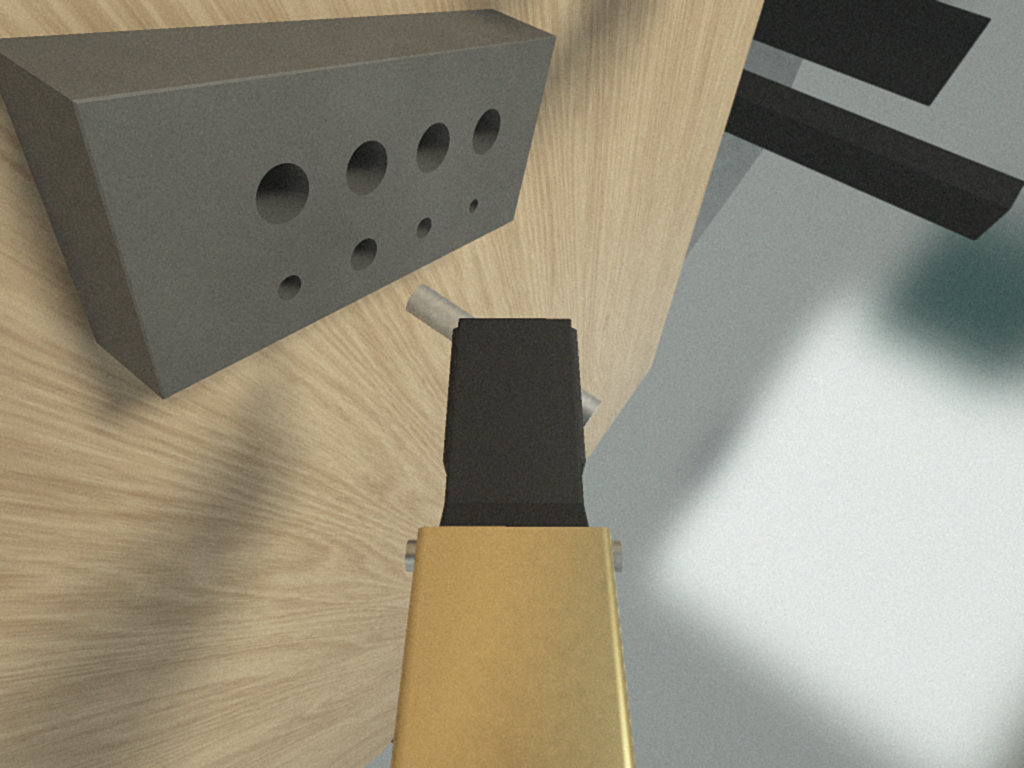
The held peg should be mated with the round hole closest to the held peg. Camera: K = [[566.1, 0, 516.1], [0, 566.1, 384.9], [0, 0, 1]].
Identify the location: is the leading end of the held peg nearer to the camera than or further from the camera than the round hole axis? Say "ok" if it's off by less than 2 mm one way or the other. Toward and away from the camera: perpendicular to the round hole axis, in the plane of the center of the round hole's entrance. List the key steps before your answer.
Tip at (416, 298), round hole at (364, 254)
Gap along the axis ≈ 23.2 mm
Pushed straight in, it lands at (346, 253)
Its miss has a component of 15.5 px nearer to the camera
Scale that way ≈ 2.49 px/mm
Offset = 15.5 / 2.49 = 6.2 mm
=> Nearer
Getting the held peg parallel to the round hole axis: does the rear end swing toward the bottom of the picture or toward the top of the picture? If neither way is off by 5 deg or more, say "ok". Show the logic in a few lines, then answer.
Tip at (416, 298)
30 mm back along its center line: (520, 367)
If it were straight, that would be at (517, 363)
The difference has a component of 2.6 px toward the bottom of the picture
At about 4.43 px/mm, that's 2.6 / 4.43 = 0.6 mm
Its rear end leans asin(0.6 / 30) = 1° that way, so its tip points toward the top of the picture
=> ok
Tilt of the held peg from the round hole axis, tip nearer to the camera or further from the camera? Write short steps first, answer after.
If it were straight, the held peg would be seen about 60° from end-on
It's seen about 68° from end-on
Its rear end leans 68 - 60 = 8° further from the camera, so its tip points nearer to the camera
=> Nearer
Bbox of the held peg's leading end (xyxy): [406, 284, 426, 312]
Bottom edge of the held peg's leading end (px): (407, 311)
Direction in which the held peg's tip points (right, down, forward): [-0.82, -0.55, 0.15]
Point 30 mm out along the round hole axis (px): (453, 311)
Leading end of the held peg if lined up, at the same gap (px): (431, 297)
